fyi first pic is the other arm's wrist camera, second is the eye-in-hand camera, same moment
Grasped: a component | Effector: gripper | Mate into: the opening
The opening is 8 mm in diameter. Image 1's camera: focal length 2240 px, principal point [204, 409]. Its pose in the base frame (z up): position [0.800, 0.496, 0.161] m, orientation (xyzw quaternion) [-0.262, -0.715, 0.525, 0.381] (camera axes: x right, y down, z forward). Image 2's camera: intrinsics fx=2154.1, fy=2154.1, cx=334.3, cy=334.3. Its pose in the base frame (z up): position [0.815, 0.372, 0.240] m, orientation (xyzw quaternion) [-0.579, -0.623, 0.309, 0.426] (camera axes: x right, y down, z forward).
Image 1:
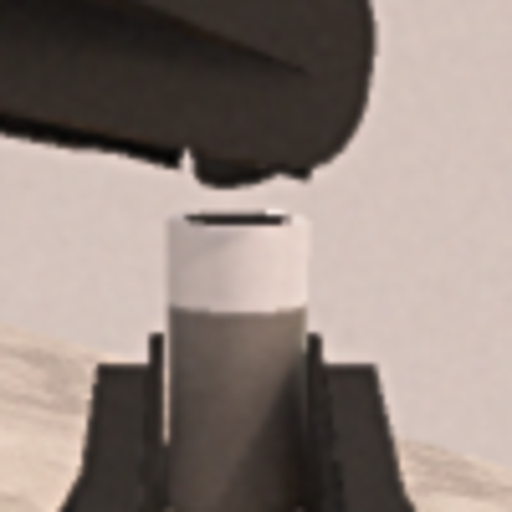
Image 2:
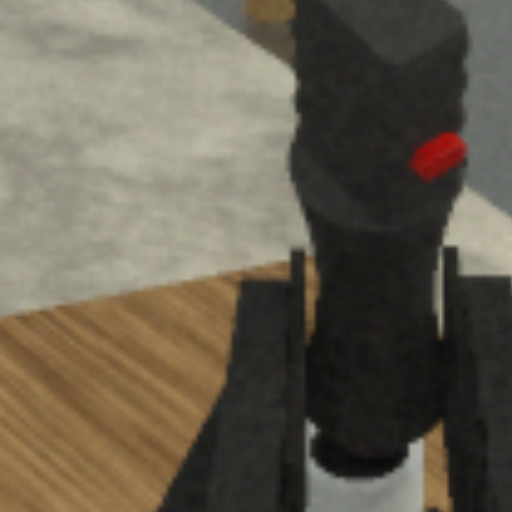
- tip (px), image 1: [242, 171]
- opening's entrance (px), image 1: [238, 218]
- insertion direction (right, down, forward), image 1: [-0.01, 0.98, 0.21]
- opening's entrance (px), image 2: [359, 446]
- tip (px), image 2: [375, 421]
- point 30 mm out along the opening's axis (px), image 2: [359, 158]
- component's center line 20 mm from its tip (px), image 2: [376, 282]
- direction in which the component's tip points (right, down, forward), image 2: [0.01, 0.58, 0.82]
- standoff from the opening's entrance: 4.0 mm
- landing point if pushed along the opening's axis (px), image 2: [374, 456]
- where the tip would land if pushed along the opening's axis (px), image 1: [242, 221]

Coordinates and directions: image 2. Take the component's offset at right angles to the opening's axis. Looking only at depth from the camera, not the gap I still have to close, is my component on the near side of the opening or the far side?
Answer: It's on the near side.

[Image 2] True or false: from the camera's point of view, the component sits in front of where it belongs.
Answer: True

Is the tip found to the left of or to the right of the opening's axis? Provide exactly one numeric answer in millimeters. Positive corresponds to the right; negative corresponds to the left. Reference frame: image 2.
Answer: 1.3

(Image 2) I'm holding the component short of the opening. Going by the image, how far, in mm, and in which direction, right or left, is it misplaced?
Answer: 1.3 mm, right

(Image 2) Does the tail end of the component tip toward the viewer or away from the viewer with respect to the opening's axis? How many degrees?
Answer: toward, 17°

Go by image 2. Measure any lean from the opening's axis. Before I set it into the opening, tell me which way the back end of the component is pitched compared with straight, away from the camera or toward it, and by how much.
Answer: Toward the camera by 17°
